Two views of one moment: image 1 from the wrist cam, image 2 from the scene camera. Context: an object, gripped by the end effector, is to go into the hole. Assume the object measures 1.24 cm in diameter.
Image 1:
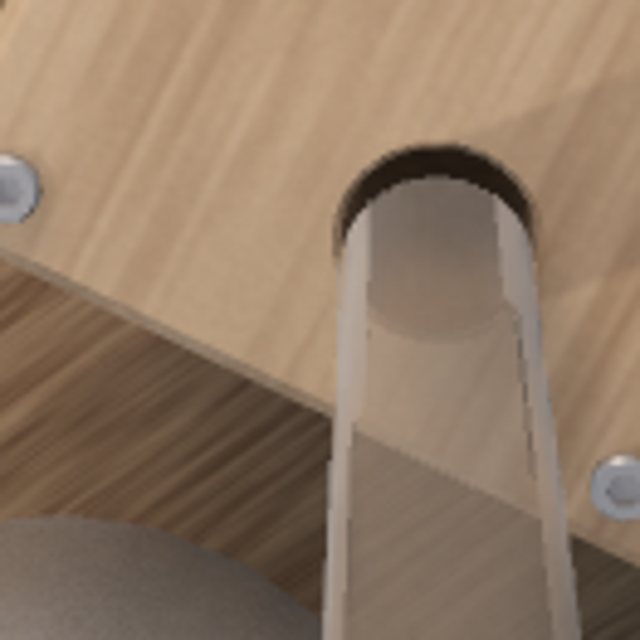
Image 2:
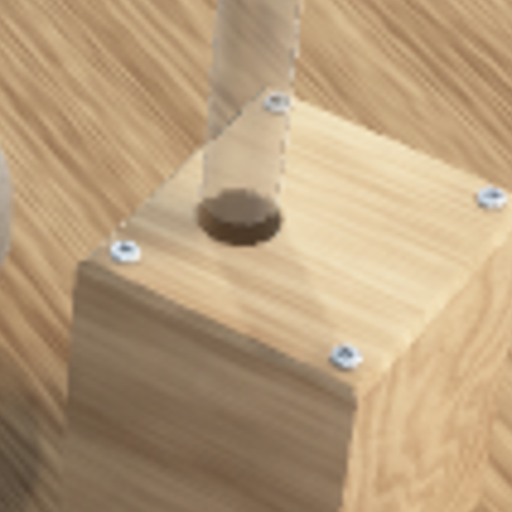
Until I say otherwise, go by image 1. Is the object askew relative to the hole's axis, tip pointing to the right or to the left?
left
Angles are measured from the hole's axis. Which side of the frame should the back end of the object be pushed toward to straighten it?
Left
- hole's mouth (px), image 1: x=438, y=243
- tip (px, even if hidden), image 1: x=436, y=263
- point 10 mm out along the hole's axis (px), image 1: x=434, y=296
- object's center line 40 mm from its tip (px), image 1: x=447, y=533
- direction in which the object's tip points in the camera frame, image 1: [0.04, -0.21, 0.98]
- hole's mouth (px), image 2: x=239, y=217
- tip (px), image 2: x=240, y=200
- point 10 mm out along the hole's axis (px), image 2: x=244, y=168
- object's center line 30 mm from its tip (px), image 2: x=254, y=53
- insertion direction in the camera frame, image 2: [0.00, 0.73, 0.68]
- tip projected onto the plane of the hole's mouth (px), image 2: x=238, y=217
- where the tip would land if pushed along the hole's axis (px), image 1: x=438, y=244
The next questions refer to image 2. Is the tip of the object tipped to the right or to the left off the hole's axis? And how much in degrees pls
right, 1°
